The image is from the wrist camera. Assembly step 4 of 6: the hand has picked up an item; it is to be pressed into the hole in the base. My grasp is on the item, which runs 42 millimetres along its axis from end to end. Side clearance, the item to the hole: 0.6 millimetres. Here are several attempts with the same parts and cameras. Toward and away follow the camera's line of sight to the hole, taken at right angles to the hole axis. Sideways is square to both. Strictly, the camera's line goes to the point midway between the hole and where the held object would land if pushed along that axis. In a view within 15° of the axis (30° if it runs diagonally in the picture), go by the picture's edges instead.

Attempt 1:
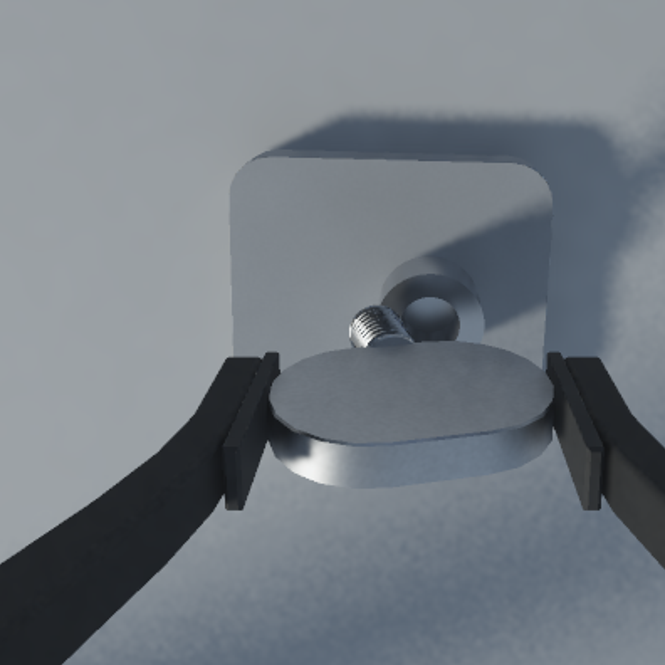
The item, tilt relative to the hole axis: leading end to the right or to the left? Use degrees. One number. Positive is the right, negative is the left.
-15

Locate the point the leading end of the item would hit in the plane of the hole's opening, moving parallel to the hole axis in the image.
(376, 321)

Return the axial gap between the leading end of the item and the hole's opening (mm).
3.6

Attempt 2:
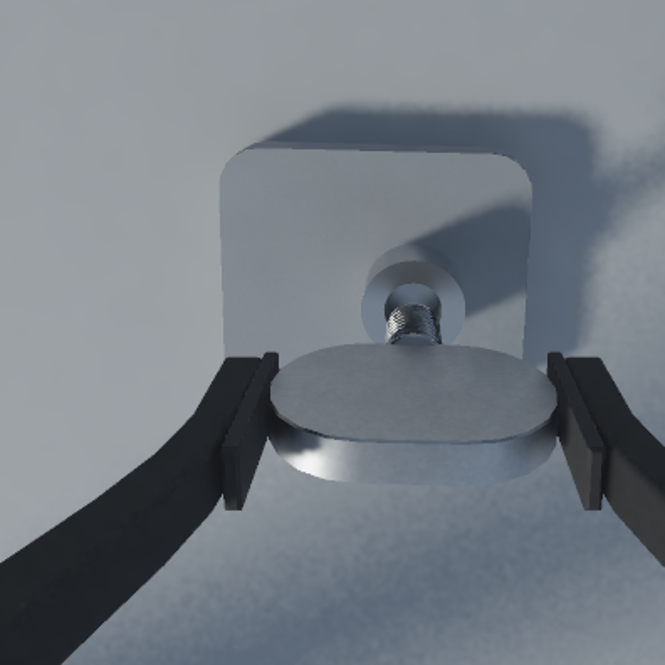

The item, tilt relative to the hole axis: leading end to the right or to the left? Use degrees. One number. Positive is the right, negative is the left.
0

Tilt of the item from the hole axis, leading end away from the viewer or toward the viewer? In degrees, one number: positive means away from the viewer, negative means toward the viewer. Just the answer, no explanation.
0

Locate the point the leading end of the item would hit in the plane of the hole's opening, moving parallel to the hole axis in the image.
(413, 310)

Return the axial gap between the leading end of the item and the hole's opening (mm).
8.1

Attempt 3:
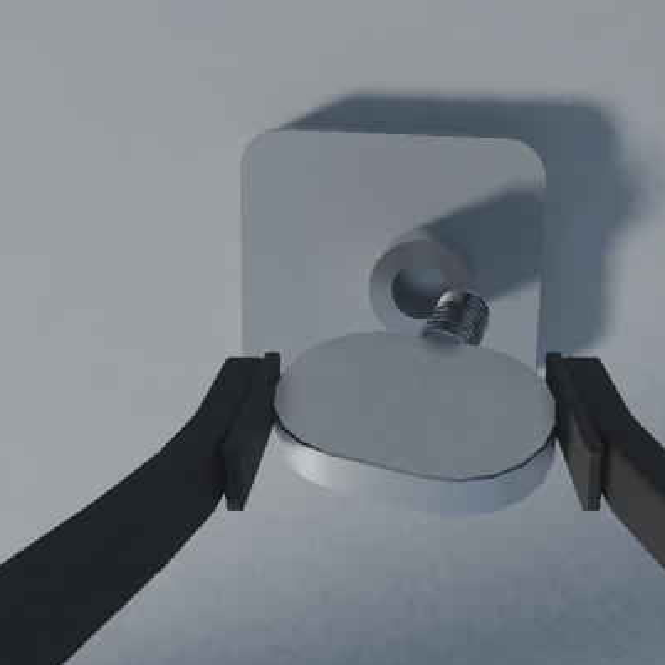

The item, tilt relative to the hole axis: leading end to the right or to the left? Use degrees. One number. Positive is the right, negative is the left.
10

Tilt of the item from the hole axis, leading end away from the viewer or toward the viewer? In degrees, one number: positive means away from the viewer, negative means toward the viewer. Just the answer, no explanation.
-16

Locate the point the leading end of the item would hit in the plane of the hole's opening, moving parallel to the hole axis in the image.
(466, 295)

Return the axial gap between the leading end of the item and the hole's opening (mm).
9.2

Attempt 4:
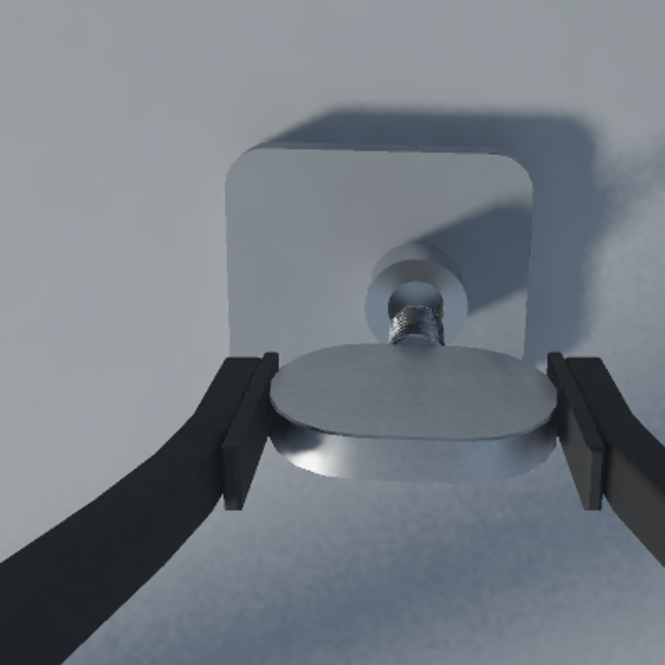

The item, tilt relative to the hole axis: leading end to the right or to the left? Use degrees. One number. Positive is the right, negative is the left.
1

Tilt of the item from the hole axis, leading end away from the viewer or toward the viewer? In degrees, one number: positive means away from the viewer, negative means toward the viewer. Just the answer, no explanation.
1

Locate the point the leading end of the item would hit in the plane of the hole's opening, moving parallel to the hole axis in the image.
(416, 308)

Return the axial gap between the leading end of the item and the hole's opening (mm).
10.3

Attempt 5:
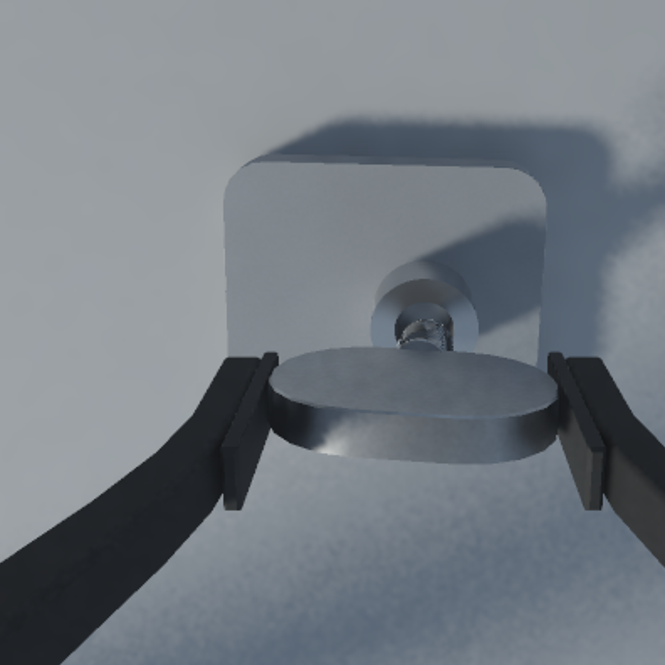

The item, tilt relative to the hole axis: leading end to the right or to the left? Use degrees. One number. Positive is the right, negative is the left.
5

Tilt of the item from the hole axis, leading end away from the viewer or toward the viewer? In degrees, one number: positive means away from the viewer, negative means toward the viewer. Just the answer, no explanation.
9

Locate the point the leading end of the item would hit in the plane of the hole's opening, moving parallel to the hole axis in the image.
(426, 337)

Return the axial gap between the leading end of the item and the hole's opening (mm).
3.4

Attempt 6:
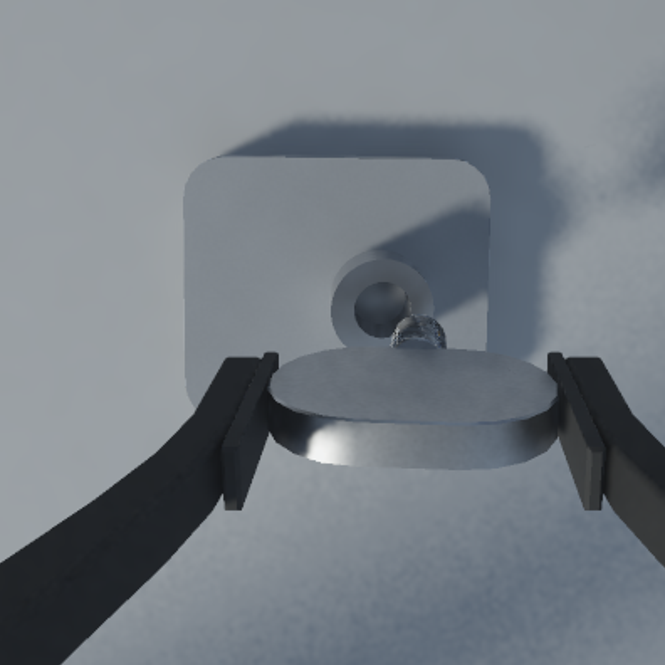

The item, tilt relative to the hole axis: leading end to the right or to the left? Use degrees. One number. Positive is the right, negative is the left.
9

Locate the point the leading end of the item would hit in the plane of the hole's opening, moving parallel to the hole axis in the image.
(411, 323)

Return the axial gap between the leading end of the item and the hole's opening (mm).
10.8

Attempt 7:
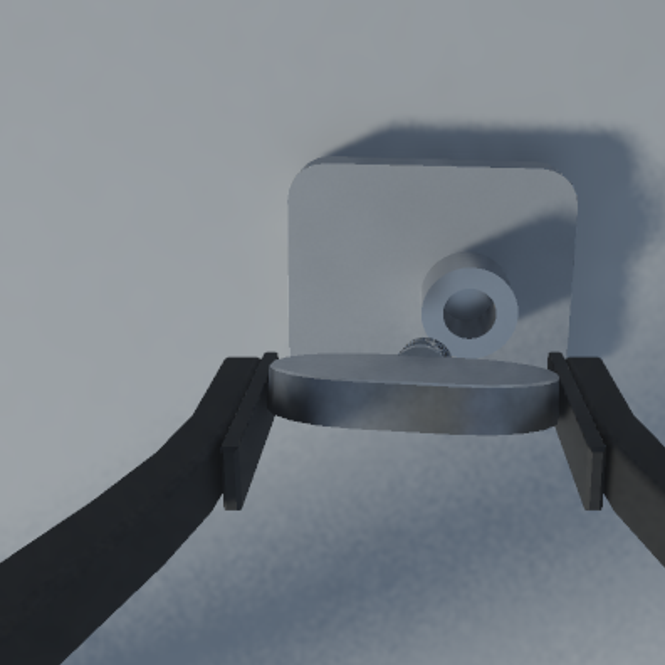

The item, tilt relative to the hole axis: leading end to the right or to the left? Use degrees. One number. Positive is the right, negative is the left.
2

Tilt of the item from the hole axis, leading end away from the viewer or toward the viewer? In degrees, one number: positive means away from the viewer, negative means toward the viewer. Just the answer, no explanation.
19

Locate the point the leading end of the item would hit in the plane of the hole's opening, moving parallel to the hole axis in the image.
(424, 320)

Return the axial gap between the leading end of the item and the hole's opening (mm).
20.2
